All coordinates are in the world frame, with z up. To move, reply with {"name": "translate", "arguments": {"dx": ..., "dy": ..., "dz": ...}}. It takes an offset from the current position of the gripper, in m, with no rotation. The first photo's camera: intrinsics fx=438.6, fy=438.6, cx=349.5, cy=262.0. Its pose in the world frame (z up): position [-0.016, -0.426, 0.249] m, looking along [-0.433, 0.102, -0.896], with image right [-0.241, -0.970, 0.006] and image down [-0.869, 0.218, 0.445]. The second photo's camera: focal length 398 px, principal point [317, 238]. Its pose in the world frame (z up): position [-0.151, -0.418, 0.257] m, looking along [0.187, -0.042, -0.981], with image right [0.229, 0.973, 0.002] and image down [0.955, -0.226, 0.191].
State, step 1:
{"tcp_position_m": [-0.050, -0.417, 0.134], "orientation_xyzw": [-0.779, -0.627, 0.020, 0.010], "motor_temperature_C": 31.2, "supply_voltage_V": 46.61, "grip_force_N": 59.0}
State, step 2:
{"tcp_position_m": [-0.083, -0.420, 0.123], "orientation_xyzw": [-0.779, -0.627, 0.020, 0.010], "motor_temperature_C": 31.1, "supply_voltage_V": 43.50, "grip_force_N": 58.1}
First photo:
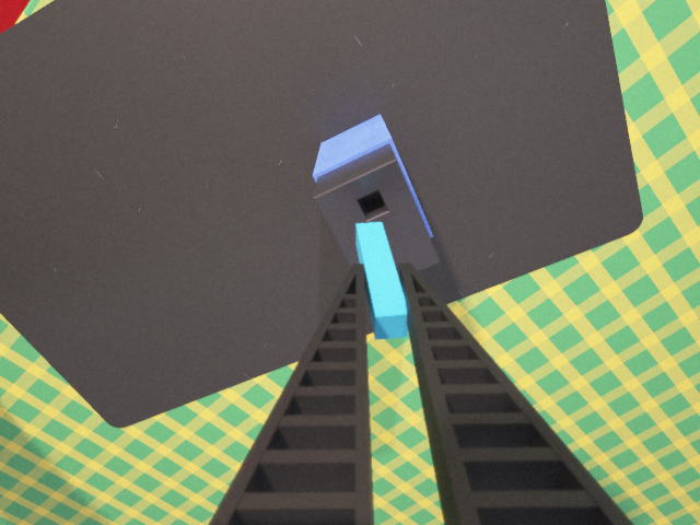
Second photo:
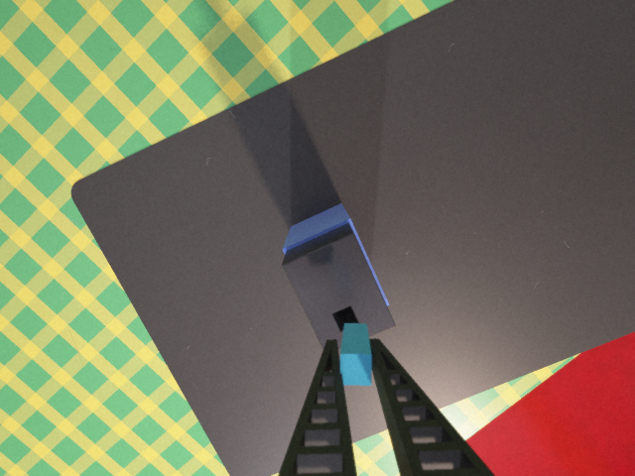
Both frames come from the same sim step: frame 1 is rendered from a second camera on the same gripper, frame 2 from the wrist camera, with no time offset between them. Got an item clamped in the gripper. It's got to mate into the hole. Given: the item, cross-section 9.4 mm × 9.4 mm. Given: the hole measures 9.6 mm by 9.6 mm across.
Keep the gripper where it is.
{"name": "translate", "arguments": {"dx": 0.000, "dy": 0.000, "dz": 0.000}}
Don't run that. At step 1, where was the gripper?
[-0.050, -0.417, 0.134]
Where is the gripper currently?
[-0.083, -0.420, 0.123]
